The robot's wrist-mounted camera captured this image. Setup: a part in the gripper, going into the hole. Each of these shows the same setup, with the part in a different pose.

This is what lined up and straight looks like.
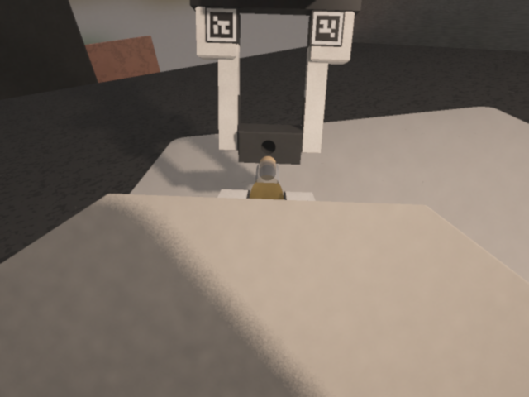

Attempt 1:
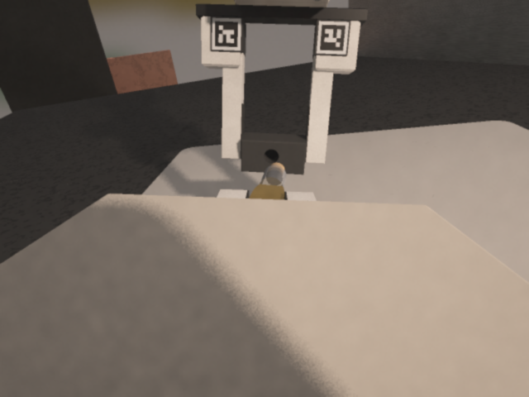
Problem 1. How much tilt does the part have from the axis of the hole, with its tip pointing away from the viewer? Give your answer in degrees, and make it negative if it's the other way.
3
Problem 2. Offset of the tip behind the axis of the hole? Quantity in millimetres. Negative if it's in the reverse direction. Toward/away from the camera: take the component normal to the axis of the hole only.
0.2
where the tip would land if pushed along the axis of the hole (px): (278, 157)
